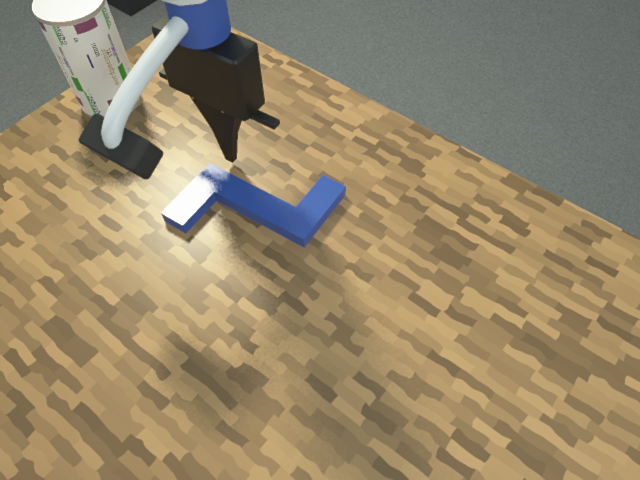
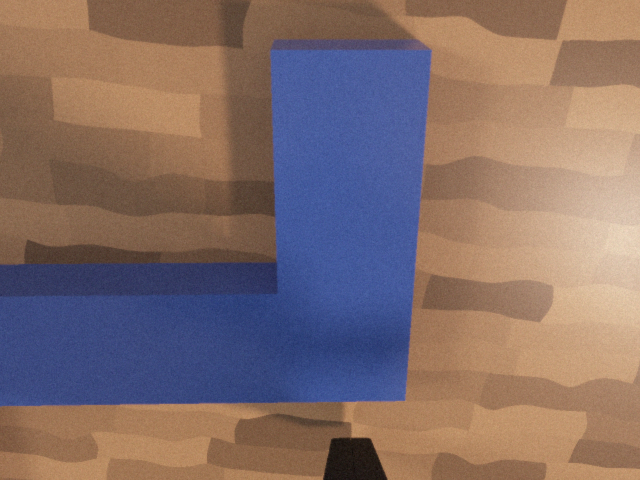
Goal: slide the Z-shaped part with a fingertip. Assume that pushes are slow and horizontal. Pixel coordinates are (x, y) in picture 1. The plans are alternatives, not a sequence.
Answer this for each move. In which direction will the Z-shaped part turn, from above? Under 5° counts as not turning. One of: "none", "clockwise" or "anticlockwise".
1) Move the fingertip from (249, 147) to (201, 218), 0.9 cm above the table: anticlockwise
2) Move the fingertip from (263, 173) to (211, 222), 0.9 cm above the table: anticlockwise
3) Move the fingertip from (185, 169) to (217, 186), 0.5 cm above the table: none
